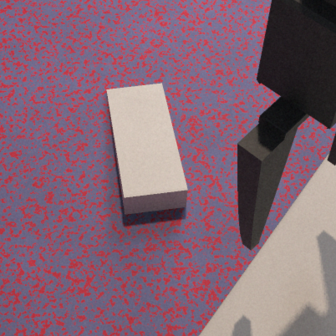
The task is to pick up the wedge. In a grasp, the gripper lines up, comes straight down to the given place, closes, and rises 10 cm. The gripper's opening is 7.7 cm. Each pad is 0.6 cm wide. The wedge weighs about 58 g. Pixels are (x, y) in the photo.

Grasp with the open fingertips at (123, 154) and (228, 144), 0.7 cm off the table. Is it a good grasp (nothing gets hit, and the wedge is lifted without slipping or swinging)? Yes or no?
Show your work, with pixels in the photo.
Way in: a finger hits the wedge at (123, 151).
Answer: No
